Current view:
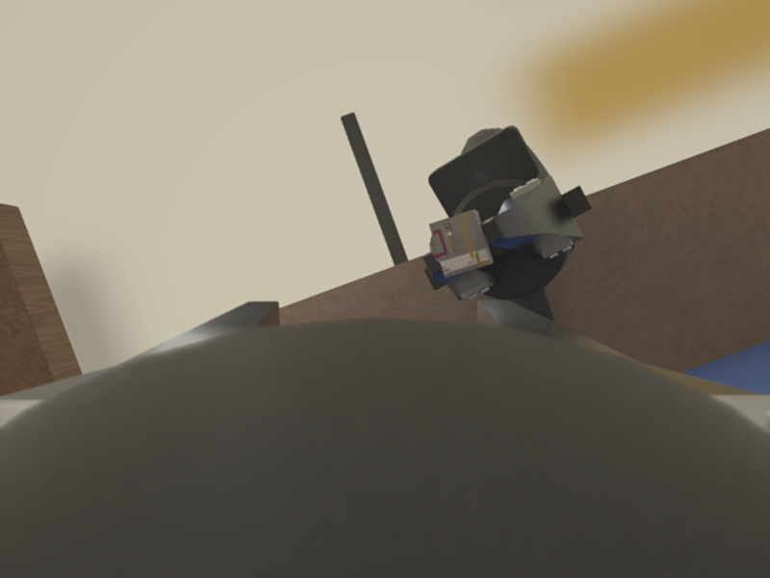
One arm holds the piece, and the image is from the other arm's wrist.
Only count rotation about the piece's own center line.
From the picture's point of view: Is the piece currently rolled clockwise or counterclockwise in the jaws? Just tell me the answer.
Clockwise
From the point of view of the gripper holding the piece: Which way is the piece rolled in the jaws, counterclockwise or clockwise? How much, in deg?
Counterclockwise, 10.8°
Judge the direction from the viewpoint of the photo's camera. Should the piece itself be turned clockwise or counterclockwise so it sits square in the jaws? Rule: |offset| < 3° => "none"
Counterclockwise
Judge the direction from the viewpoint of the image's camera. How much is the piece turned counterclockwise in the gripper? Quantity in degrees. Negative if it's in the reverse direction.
-10.8
